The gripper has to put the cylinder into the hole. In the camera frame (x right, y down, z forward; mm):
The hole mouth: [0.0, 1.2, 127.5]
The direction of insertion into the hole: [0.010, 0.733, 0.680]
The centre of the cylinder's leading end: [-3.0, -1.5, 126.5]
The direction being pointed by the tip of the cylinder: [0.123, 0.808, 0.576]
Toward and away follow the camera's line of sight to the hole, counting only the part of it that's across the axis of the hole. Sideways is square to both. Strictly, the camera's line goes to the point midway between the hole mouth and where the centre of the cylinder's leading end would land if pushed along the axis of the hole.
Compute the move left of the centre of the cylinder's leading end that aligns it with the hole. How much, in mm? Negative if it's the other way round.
-3
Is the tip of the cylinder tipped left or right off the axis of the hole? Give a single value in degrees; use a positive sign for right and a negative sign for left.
+6
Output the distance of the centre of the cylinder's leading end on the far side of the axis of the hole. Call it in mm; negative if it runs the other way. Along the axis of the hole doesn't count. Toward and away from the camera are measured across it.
+1
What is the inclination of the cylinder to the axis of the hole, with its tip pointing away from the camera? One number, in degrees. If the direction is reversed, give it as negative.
-8
